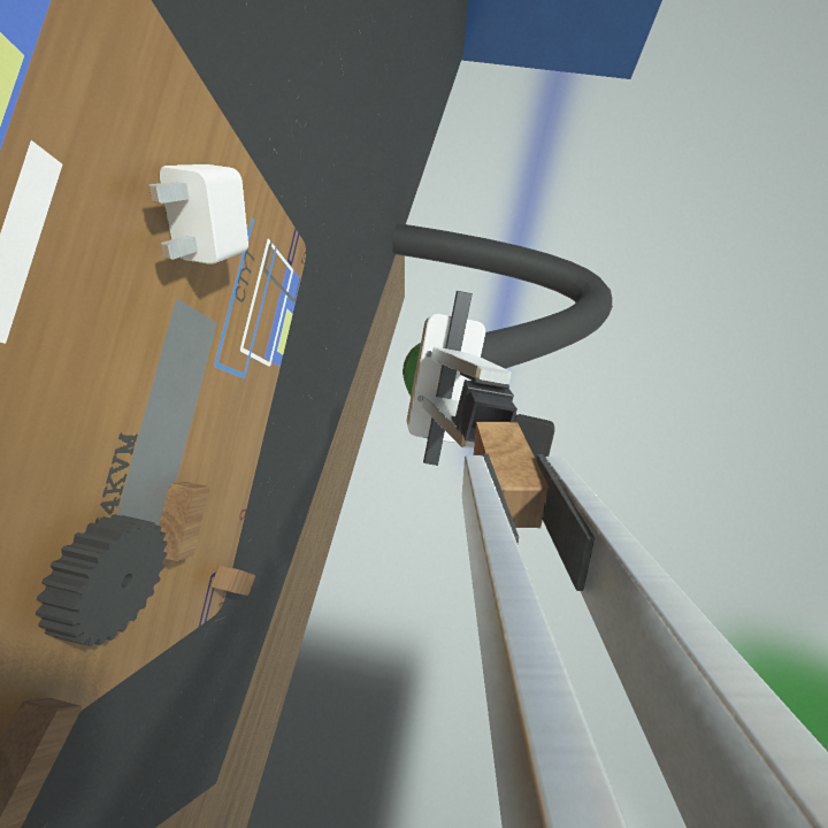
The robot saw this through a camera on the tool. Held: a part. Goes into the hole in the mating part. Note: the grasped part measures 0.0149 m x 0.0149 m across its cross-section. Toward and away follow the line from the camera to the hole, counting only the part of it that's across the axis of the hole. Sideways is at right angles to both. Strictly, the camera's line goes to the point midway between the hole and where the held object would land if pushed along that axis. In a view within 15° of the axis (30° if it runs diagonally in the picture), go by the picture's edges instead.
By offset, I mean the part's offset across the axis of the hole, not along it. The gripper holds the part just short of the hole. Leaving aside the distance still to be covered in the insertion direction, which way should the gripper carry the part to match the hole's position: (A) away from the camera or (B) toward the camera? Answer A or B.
A

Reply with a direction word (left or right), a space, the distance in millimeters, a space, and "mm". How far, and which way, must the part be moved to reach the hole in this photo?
right 1.0 mm

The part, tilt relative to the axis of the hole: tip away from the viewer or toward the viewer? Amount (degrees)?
Toward, 4°

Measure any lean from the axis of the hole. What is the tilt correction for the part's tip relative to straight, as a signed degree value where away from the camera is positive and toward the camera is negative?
+4°

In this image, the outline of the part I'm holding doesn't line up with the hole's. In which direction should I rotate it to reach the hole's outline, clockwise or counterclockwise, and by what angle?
Clockwise, 10°.

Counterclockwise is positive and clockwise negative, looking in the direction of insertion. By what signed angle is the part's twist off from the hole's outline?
+10°

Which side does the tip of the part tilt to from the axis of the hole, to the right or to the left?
Right

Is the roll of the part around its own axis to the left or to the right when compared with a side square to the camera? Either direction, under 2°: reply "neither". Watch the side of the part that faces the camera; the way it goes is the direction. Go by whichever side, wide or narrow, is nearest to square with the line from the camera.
Right

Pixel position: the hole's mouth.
[490, 425]

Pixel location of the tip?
[494, 438]

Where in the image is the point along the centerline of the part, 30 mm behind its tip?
[512, 489]

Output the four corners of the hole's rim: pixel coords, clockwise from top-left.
[477, 404], [513, 411], [503, 444], [468, 438]

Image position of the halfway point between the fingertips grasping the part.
[510, 475]

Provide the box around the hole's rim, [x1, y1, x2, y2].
[468, 404, 513, 444]

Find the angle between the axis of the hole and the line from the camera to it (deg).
27°

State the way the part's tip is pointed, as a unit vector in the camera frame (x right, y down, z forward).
[-0.01, -0.44, 0.90]

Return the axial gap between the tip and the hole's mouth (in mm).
15.3 mm

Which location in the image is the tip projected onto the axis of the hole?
[498, 441]

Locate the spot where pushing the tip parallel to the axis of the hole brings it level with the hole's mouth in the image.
[486, 422]
